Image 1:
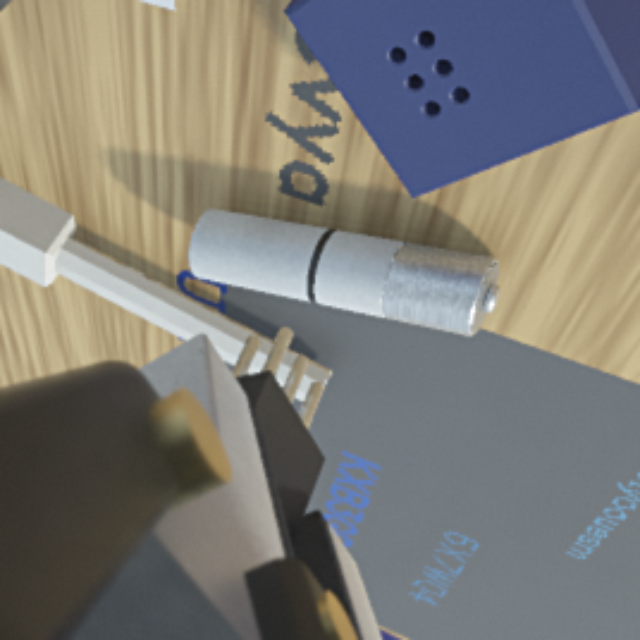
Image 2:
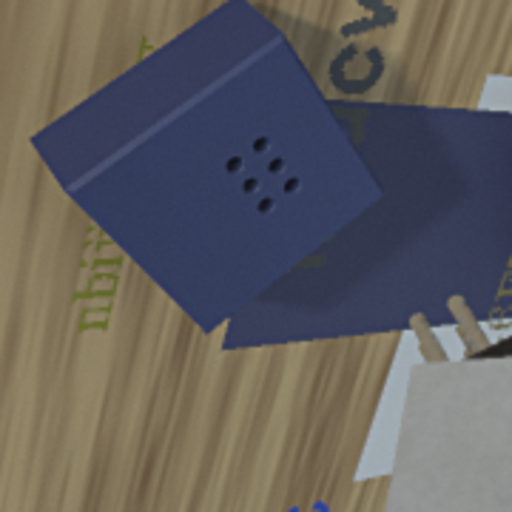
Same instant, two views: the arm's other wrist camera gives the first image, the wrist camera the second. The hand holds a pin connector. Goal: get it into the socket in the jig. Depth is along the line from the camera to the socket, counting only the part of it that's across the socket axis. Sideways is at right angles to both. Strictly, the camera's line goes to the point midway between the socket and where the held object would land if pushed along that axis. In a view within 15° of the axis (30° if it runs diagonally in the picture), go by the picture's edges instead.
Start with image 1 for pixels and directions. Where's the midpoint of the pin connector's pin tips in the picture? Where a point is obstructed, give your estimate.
(285,363)

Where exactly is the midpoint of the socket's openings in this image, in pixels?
(428,76)

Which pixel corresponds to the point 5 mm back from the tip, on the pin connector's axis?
(269,401)

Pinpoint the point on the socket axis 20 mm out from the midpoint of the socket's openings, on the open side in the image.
(348,209)

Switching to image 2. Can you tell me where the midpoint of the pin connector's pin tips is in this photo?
(444,336)

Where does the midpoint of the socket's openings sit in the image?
(264,176)

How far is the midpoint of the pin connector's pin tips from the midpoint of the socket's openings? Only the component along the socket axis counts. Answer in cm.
3.67 cm

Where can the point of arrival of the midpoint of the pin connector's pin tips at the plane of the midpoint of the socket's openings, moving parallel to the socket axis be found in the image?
(259,146)

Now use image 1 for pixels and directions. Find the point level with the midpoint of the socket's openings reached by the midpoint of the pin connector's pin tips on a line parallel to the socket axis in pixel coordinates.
(433,109)

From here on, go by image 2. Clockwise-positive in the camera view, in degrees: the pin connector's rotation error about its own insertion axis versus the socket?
10°

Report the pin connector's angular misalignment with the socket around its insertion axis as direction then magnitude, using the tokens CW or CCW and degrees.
CW 10

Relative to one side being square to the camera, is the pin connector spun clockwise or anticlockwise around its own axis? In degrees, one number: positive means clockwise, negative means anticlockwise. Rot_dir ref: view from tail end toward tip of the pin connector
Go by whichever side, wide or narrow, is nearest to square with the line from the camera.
8

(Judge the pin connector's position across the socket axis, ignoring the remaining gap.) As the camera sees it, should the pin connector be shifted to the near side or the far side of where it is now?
the far side

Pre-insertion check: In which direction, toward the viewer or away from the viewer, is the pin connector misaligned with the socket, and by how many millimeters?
Toward the viewer, 3.5 mm

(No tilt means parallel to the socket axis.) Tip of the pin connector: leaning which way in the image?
Right

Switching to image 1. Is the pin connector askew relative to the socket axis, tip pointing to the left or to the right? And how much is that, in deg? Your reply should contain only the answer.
5° left

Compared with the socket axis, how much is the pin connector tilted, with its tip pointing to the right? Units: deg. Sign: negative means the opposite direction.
-5

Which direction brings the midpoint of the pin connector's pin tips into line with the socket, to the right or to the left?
left

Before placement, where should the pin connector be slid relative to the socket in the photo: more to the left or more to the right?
It should be slid more to the left.
